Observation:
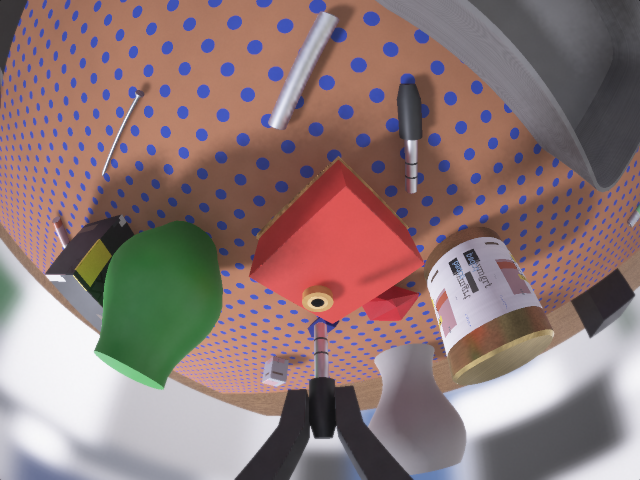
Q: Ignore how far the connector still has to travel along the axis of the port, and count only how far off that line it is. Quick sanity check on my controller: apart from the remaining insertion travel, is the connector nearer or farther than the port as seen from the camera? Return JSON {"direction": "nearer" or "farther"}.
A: {"direction": "farther"}

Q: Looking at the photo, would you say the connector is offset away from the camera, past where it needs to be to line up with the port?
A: Yes

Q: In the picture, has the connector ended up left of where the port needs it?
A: No

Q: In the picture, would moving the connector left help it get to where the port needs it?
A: Yes
